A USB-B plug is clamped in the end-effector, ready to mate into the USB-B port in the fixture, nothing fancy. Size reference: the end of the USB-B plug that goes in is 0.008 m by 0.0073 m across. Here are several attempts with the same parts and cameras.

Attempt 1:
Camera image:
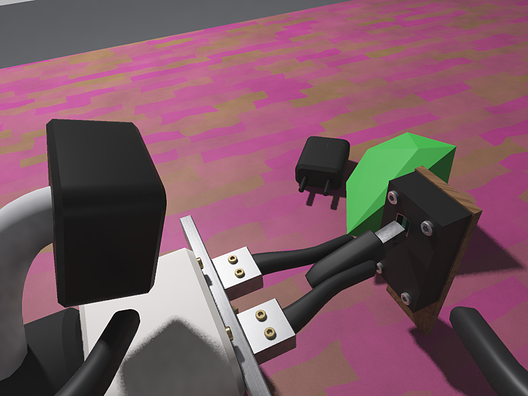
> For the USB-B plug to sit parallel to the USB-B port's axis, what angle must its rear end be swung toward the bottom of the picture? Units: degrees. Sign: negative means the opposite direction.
-9.3
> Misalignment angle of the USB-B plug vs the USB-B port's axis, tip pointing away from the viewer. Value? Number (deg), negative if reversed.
-12.9
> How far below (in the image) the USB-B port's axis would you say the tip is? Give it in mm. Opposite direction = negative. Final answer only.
2
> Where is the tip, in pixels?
(400, 229)
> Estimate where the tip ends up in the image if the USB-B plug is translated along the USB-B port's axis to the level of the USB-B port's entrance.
(405, 226)

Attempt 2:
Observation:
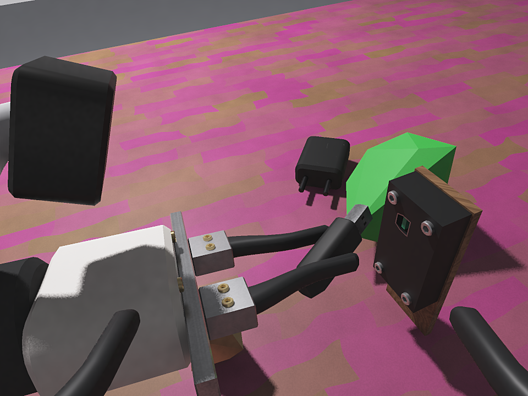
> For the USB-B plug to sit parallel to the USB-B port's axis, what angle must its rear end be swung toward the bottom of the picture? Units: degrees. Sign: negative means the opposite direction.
-26.2
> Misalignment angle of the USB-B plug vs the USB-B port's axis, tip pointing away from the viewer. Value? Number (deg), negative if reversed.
5.9
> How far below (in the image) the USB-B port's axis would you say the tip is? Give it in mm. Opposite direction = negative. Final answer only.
-12
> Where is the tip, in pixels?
(363, 210)
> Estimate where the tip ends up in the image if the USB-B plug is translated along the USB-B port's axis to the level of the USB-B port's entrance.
(388, 200)

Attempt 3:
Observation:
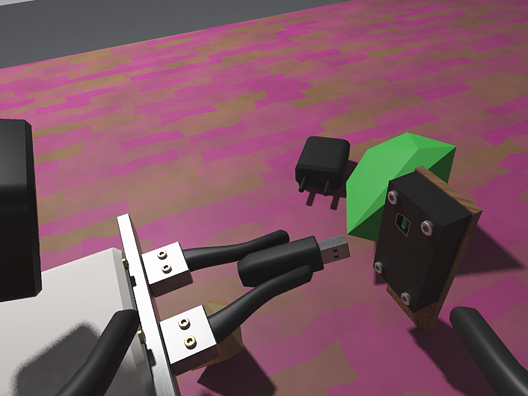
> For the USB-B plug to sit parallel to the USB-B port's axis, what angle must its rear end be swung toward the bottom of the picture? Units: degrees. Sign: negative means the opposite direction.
6.5
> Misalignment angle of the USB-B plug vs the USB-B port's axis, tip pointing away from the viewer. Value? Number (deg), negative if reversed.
-16.9
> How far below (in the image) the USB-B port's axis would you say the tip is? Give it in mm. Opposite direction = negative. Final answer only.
-1
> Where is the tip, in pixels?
(346, 244)
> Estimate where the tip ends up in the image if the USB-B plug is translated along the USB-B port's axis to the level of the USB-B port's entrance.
(404, 220)

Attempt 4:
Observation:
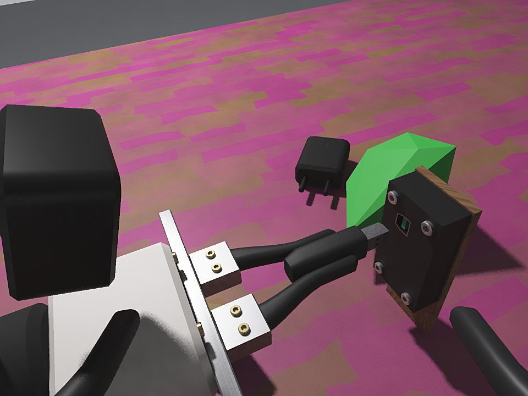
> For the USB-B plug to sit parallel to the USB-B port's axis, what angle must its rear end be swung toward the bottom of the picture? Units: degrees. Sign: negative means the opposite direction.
0.0
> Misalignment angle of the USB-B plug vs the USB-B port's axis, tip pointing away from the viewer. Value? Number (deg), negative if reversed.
0.0
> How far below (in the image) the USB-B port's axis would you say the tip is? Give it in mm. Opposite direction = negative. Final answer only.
0
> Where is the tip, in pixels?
(383, 231)
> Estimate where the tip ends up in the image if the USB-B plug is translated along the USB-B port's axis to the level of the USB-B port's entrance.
(402, 223)

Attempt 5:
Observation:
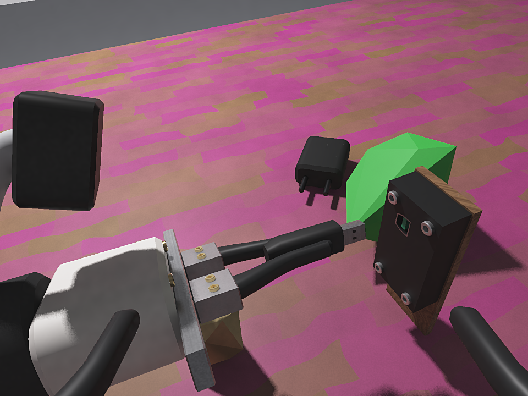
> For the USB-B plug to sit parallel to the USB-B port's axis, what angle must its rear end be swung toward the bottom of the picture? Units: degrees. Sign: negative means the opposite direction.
4.6
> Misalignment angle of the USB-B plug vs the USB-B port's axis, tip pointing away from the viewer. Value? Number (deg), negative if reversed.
-1.8
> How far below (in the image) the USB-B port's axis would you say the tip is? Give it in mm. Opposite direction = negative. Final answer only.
-5
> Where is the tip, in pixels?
(361, 228)
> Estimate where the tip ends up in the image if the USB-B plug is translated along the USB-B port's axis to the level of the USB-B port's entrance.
(387, 217)

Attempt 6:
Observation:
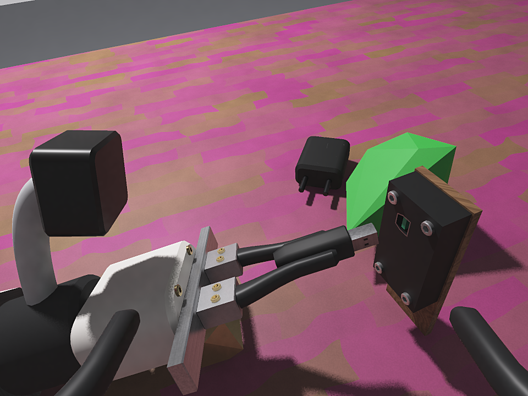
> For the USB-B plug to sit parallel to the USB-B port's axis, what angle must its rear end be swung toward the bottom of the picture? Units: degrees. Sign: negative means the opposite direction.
4.5
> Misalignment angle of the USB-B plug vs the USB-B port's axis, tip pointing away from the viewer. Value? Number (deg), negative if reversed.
-19.5
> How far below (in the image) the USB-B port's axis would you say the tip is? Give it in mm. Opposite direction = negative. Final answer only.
-1
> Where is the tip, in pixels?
(375, 232)
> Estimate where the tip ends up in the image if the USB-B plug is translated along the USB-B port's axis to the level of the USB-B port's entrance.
(397, 223)

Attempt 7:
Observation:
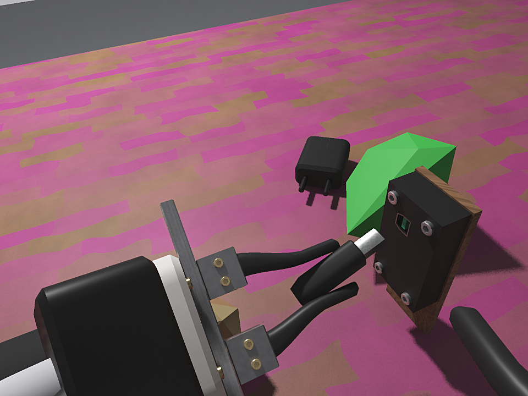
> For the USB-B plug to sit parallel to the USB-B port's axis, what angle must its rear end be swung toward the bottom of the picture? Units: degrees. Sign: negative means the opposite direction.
-13.5
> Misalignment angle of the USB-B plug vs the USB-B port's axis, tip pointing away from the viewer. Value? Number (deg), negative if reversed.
-15.7
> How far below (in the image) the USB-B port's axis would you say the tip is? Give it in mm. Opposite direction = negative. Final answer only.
1
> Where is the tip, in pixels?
(379, 236)
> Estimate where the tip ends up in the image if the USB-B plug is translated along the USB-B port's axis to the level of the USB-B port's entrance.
(397, 228)

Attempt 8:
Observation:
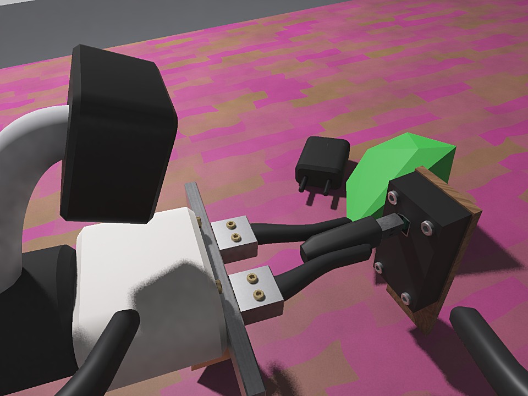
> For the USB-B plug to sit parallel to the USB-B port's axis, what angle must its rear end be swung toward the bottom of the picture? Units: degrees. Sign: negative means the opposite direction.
2.2
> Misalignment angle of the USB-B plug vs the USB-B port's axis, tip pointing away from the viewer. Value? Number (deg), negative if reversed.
-4.5
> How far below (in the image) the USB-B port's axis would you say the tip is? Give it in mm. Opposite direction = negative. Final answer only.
-1
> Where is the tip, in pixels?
(398, 222)
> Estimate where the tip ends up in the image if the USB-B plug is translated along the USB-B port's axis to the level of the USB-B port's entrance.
(399, 221)
